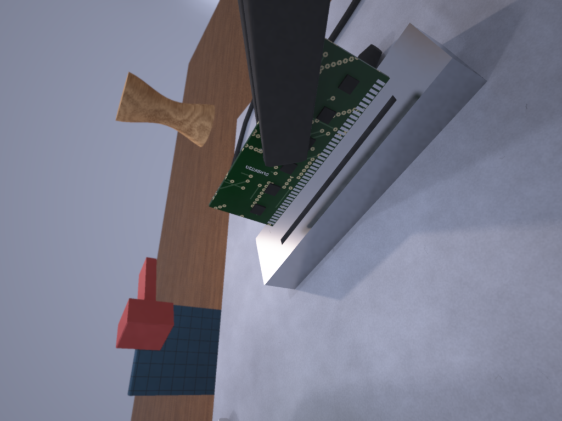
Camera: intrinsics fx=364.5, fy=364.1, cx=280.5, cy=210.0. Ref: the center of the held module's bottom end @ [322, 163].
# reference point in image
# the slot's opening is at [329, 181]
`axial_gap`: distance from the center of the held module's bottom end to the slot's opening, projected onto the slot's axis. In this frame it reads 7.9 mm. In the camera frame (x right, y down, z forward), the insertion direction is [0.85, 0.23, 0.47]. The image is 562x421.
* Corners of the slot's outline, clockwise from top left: [392, 94], [396, 99], [281, 245], [280, 239]
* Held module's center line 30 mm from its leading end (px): [261, 137]
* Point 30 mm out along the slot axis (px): [271, 161]
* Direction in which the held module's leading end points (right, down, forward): [0.86, 0.29, 0.43]
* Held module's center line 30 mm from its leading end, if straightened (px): [261, 141]
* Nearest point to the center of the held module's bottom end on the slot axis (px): [315, 176]
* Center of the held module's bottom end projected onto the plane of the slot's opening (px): [336, 168]
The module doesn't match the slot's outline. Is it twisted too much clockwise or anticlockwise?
clockwise
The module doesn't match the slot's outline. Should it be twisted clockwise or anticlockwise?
anticlockwise
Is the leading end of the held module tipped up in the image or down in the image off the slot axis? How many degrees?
Down, 3°
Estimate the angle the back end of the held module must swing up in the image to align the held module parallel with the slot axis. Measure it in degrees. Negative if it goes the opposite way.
-3
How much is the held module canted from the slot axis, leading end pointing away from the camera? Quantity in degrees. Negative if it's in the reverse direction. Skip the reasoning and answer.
-3
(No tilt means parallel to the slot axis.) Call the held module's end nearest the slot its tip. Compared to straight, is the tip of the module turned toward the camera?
Yes
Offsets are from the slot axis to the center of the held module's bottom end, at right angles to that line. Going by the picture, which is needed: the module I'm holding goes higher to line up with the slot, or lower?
lower
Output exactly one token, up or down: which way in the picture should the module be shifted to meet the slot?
down
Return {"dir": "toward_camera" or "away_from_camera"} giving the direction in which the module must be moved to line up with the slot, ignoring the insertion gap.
{"dir": "away_from_camera"}
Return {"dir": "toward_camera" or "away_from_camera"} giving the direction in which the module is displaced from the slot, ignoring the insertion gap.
{"dir": "toward_camera"}
